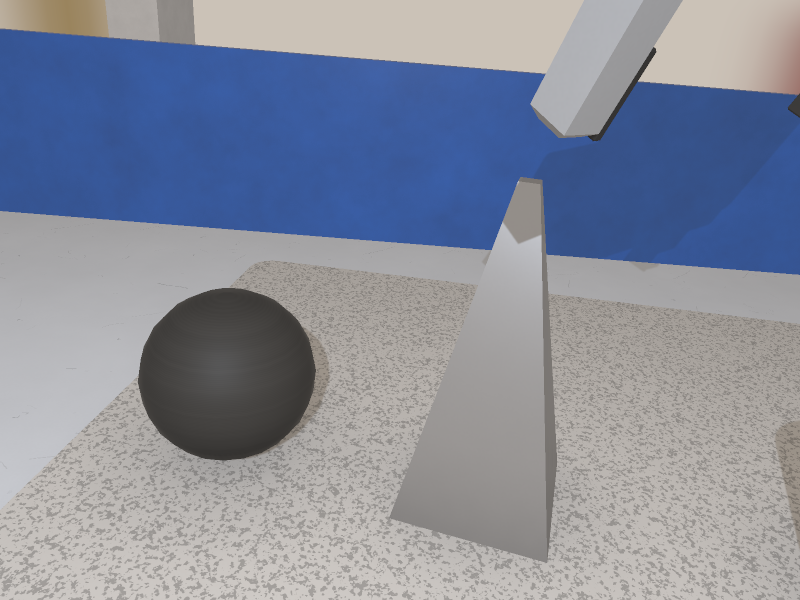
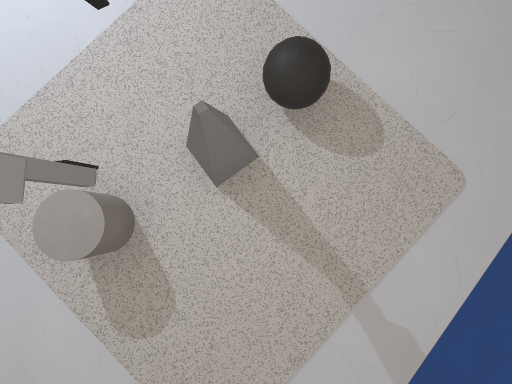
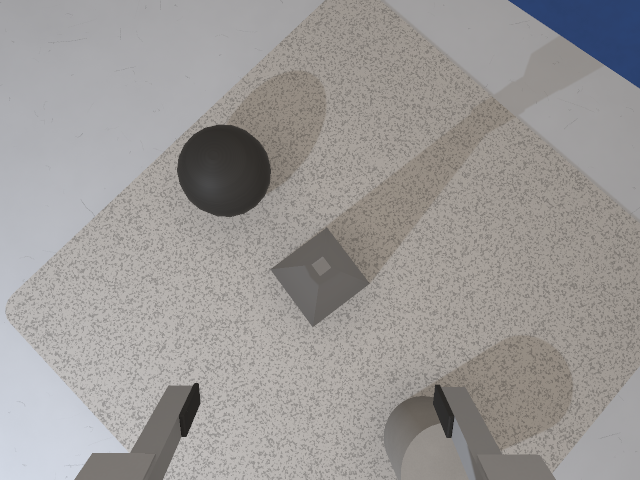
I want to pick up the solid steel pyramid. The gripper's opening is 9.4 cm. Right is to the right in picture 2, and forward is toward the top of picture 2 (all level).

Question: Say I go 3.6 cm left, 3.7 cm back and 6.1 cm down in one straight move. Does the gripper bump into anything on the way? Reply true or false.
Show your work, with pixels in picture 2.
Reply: Path of the gripper's tip: [98, 85] to [93, 168]
Height above the table: 14.9 cm to 8.8 cm
Nothing is in the way.
Answer: false
